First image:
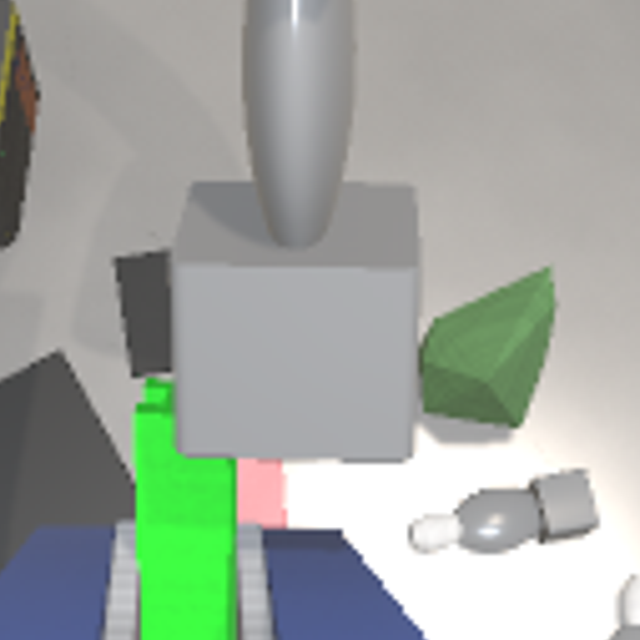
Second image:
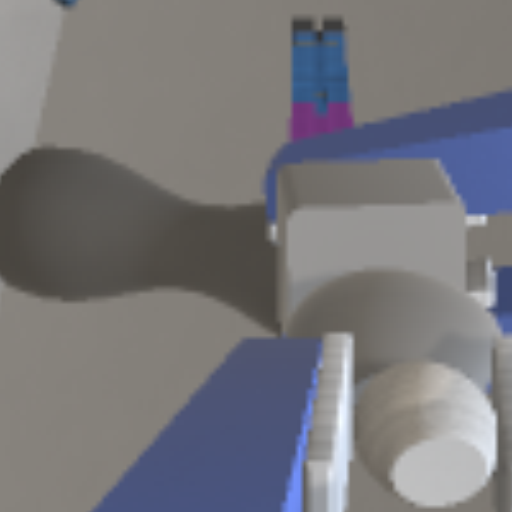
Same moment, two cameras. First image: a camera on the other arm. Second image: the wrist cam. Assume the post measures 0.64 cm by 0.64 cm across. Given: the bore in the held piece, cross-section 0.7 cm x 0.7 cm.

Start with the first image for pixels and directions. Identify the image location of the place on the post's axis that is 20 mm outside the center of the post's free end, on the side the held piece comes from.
(182, 116)

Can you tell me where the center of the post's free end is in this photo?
(186, 397)

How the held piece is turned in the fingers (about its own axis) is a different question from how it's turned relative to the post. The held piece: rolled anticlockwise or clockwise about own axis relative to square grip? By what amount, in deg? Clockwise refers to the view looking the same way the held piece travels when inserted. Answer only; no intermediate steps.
0°

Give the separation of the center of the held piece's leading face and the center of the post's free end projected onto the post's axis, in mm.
1 mm

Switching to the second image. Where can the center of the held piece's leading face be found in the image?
(359, 238)

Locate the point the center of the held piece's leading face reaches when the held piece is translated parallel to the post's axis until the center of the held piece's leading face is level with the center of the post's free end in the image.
(359, 235)

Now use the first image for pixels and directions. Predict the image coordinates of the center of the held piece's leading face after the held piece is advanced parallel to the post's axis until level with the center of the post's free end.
(297, 418)

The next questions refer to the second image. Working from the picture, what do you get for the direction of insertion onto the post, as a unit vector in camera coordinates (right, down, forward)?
[-0.09, -0.24, 0.97]

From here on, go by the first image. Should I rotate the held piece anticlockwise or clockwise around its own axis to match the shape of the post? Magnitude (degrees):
Clockwise, 1°

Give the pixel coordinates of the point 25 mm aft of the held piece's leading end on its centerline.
(299, 45)

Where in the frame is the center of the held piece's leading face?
(297, 407)

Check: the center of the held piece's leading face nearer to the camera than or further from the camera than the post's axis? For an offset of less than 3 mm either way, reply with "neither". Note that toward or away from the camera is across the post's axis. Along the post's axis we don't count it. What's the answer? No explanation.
Nearer

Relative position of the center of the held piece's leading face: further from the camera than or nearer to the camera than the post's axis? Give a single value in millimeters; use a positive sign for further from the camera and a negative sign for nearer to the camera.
-4

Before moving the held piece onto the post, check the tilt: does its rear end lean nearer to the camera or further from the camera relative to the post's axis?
Nearer

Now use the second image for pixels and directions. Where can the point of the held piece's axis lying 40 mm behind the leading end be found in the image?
(424, 427)

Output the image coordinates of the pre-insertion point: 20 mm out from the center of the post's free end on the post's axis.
(328, 405)

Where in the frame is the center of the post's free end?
(326, 315)

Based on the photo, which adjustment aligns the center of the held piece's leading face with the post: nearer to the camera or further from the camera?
Further

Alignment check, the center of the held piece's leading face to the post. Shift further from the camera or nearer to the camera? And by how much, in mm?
Further, 8 mm
